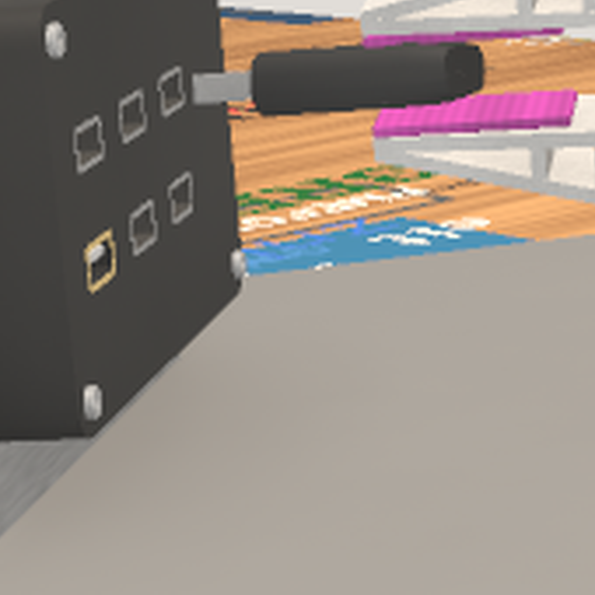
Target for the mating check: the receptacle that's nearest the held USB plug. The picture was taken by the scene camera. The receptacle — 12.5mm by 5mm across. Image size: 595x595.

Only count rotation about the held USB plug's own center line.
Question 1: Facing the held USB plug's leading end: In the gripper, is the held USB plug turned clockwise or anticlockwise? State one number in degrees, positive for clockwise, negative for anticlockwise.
-13
